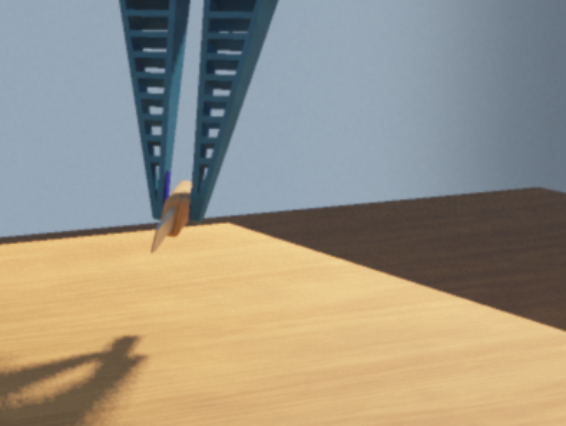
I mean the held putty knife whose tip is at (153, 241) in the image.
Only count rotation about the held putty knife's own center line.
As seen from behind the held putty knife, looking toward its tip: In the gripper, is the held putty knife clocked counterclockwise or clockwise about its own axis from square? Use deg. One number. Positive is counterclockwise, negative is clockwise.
12

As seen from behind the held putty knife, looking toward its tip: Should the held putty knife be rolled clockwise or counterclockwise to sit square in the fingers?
clockwise

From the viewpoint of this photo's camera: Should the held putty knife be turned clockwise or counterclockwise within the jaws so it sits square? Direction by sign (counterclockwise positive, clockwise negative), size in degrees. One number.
12
